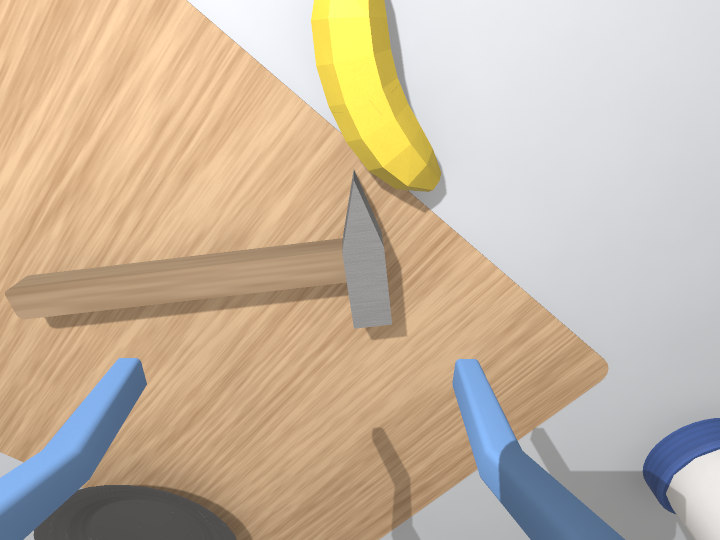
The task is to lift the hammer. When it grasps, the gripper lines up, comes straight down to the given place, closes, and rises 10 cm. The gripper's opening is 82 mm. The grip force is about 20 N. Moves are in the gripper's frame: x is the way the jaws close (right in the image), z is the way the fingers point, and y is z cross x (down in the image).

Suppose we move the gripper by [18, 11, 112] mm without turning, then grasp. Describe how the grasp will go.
The fingers miss it, and close on air.

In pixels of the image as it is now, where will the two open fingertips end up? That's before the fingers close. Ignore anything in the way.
[278, 240] and [441, 241]
